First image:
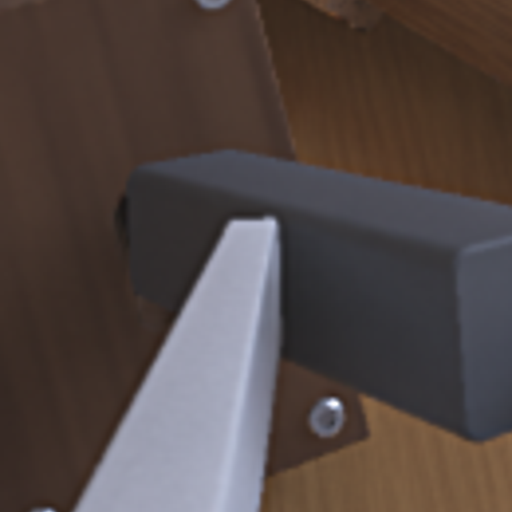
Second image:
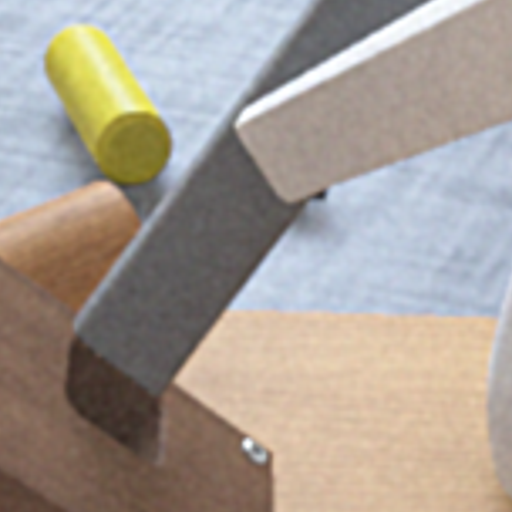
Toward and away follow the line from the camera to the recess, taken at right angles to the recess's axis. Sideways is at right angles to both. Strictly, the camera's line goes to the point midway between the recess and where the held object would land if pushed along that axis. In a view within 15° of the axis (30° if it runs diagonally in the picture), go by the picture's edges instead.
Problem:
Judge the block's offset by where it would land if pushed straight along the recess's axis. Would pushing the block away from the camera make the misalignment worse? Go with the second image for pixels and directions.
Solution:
No
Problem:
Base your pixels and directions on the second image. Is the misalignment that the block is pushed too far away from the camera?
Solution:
No
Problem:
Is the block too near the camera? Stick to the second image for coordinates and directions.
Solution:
Yes
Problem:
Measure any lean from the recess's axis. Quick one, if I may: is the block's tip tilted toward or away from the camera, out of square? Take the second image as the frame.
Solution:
Toward
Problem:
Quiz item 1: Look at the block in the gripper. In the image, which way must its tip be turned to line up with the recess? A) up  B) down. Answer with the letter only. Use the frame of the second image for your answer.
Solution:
A
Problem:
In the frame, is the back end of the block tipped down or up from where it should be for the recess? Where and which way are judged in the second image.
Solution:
up
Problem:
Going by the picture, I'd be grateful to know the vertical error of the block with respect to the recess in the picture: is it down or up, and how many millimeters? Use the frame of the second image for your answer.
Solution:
Up, 4.8 mm
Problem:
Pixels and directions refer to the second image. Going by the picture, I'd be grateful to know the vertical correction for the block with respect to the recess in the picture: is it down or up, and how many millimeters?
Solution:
Down, 4.8 mm
